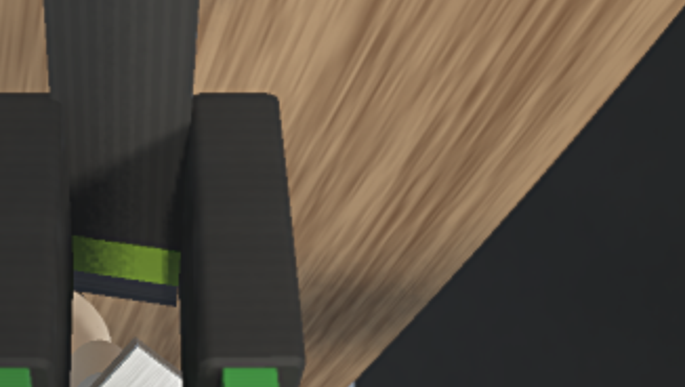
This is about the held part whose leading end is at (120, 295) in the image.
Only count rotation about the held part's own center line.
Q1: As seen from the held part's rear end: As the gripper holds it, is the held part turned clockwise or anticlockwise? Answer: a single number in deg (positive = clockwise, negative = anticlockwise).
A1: 10

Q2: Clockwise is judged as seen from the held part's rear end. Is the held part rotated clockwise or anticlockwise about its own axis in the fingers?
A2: clockwise
